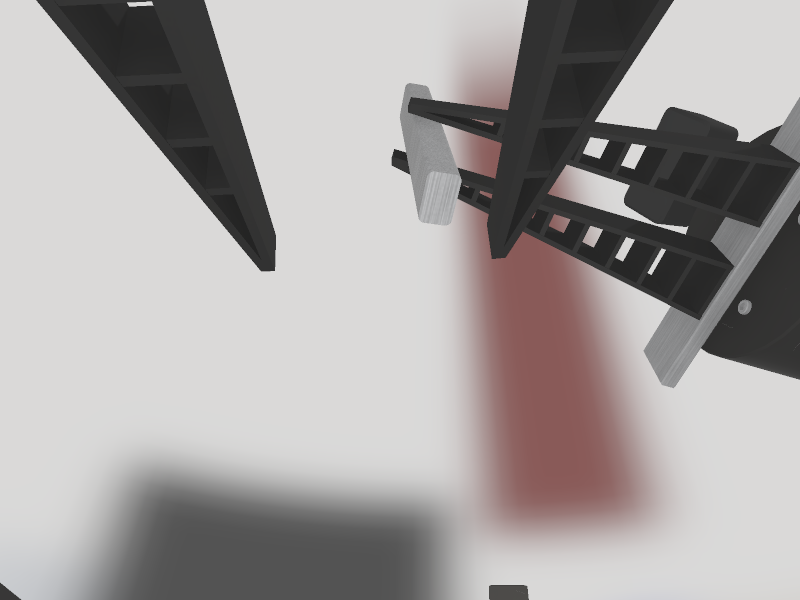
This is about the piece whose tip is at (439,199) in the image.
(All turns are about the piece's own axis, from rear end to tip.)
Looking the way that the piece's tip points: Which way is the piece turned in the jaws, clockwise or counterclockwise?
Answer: clockwise
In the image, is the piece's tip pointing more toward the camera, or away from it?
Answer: toward
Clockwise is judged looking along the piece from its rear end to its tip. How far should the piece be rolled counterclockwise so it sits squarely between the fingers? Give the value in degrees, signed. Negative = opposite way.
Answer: 7
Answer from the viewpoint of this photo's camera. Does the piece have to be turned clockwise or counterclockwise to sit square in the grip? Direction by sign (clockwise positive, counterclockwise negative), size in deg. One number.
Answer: 7
